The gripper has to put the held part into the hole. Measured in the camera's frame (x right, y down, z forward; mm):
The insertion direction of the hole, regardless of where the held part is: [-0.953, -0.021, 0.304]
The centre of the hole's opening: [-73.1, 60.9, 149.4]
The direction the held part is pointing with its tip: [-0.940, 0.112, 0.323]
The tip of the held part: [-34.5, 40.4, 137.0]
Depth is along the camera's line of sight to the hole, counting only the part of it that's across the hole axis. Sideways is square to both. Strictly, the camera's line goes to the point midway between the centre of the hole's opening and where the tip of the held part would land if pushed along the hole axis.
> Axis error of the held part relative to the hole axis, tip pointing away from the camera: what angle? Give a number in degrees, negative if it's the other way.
4.3
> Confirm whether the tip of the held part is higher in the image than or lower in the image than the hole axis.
higher
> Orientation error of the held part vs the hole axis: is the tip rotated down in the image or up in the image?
down
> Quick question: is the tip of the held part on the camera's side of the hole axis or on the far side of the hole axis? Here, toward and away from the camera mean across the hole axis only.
camera's side
